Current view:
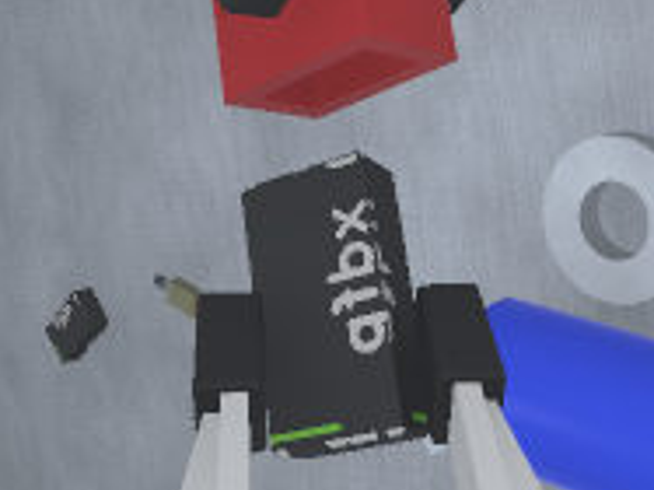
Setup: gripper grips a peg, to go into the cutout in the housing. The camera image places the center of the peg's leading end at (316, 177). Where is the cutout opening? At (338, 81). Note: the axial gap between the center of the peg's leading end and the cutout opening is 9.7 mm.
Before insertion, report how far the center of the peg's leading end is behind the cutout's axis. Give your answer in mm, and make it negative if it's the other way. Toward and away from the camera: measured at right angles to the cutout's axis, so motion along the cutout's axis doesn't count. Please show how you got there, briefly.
Tip at (316, 177), cutout at (338, 81)
Gap along the axis ≈ 9.7 mm
Pushed straight in, it lands at (308, 117)
Its miss has a component of 32.2 px away from the viewer
Scale that way ≈ 2.04 px/mm
Offset = 32.2 / 2.04 = 15.8 mm
Answer: 15.8

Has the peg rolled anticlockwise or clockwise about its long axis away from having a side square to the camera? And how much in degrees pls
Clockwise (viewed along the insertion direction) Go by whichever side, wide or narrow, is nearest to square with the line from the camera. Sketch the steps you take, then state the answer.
Across its tip, its midline runs from (263, 194) to (371, 159)
Square to the camera, that would run from (254, 186) to (377, 168)
So it's rolled about 26° anticlockwise
Answer: 26° anticlockwise

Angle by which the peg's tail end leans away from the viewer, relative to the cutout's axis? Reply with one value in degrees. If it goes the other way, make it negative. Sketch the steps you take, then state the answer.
If it were straight, the peg would be seen about 76° from end-on
It's seen about 69° from end-on
Its tail end leans 76 - 69 = 7° toward the viewer, so its tip points away from the viewer
Answer: -7

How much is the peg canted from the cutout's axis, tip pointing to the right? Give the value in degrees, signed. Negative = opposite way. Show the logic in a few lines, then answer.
Tip at (316, 177)
30 mm back along its center line: (343, 367)
If it were straight, that would be at (339, 370)
The difference has a component of 4.6 px to the right
At about 6.72 px/mm, that's 4.6 / 6.72 = 0.7 mm
Its tail end leans asin(0.7 / 30) = 1° that way, so its tip points to the left
Answer: -1

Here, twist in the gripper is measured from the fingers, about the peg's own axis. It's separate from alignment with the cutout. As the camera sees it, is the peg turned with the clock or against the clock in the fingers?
against

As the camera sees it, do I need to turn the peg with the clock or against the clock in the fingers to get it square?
with

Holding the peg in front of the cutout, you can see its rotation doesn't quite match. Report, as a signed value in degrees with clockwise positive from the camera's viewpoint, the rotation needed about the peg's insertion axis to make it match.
-18 degrees

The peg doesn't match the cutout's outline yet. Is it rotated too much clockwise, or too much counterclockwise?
It's rotated too much clockwise.
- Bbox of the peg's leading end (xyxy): [248, 150, 384, 201]
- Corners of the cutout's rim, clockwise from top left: (257, 99), (364, 48), (423, 62), (316, 108)
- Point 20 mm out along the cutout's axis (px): (357, 218)
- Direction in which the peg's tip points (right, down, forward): [-0.10, -0.96, 0.26]
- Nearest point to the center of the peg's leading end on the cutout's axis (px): (348, 146)
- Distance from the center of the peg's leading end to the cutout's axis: 16.7 mm
